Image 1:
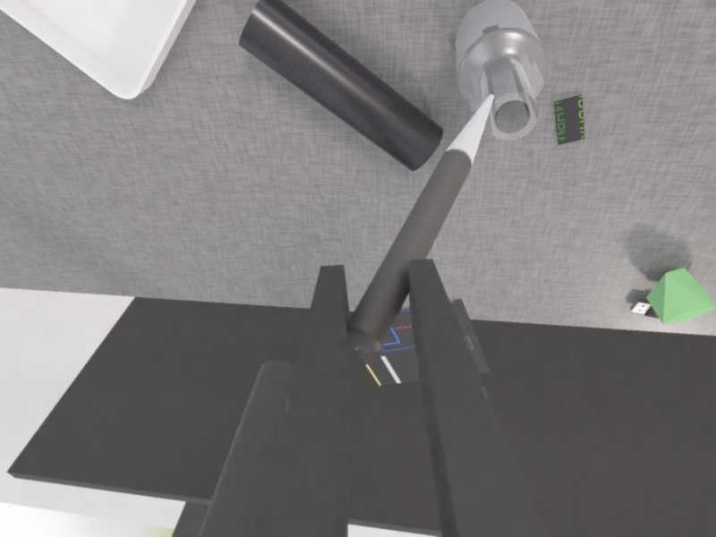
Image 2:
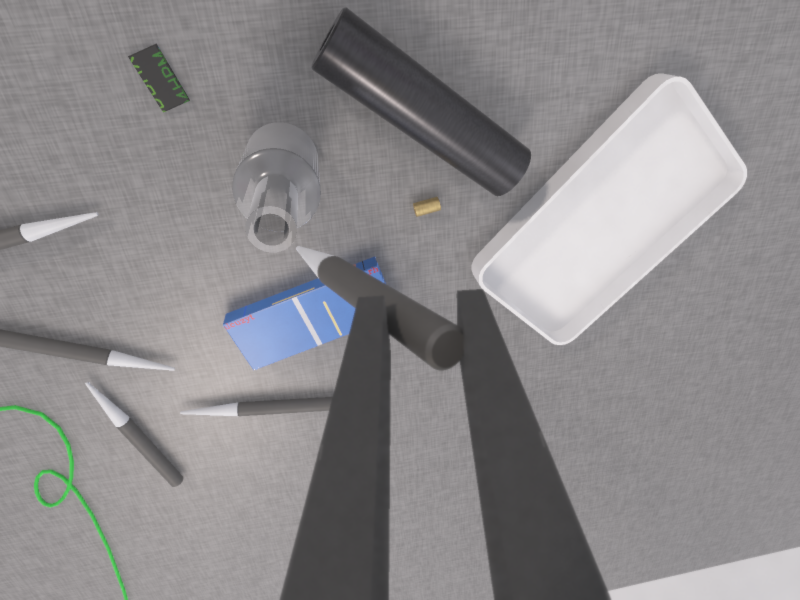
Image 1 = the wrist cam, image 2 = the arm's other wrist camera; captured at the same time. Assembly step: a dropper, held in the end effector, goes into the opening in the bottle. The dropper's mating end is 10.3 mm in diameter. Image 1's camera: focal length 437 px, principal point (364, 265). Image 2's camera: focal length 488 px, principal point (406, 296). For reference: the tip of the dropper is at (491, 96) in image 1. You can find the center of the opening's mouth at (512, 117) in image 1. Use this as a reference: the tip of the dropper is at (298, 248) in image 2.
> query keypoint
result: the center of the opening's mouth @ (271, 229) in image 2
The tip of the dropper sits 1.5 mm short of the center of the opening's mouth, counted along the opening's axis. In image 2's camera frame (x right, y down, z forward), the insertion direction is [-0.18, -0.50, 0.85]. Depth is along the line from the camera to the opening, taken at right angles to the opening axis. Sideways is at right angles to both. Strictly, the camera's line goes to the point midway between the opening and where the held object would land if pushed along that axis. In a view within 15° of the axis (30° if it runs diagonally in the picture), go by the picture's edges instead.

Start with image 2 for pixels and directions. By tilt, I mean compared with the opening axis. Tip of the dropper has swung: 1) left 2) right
1
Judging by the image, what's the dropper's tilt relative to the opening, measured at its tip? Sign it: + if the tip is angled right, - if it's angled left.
-15°
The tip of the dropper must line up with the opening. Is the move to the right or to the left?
left
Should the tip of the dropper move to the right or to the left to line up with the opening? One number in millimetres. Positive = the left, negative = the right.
11.3
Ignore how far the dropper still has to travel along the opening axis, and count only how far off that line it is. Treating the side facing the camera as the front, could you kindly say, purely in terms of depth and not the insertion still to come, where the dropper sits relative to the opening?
Behind it
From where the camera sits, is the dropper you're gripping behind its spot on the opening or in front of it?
Behind
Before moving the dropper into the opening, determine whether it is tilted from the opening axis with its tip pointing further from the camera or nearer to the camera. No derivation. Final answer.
further
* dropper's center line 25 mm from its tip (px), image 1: (471, 133)
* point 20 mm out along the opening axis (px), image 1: (517, 139)
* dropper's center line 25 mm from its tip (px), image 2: (317, 261)
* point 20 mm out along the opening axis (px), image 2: (268, 250)
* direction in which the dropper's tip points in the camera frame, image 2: [-0.46, -0.27, 0.84]
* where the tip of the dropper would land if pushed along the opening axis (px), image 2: (298, 246)
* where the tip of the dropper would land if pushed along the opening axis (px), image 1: (491, 95)
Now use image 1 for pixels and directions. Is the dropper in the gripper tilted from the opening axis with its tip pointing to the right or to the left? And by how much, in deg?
right, 21°
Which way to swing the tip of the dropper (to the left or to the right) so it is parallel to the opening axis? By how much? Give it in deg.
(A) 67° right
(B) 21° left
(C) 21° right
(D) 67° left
B
